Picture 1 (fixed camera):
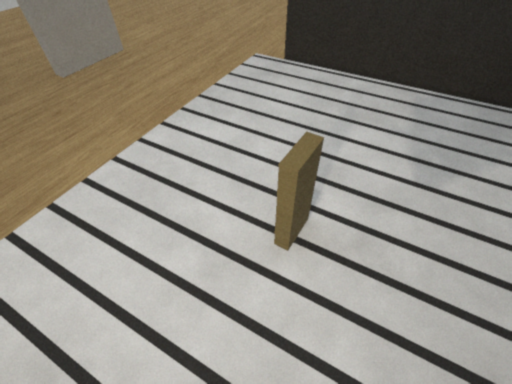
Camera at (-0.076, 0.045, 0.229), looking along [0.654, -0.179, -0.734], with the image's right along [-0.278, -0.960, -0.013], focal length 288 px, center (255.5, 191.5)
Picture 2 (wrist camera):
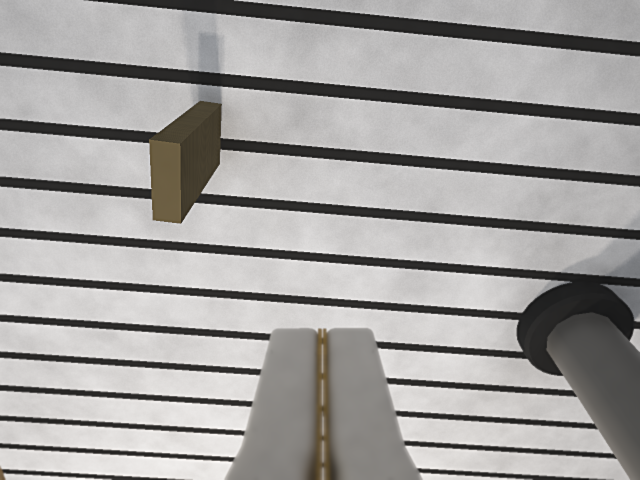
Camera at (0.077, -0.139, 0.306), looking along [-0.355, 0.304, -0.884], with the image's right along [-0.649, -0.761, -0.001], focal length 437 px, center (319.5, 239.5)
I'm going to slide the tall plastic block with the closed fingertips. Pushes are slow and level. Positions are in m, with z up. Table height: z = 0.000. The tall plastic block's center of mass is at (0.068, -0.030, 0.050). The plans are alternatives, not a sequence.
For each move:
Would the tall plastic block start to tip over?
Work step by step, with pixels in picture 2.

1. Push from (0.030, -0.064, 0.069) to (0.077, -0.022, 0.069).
Center of mass: (191, 154)
Path: (275, 176) to (162, 162)
The push is 0.069 m up, and the edge of the base is 0.007 m past the center of mass.
Tipping takes table friction over about 0.1, and most tables have more.
Answer: Yes.

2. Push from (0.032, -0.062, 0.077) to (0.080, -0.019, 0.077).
Center of mass: (191, 154)
Path: (266, 180) to (149, 165)
The push is 0.077 m up, and the edge of the base is 0.007 m past the center of mass.
Tipping takes table friction over about 0.1, and most tables have more.
Answer: Yes.
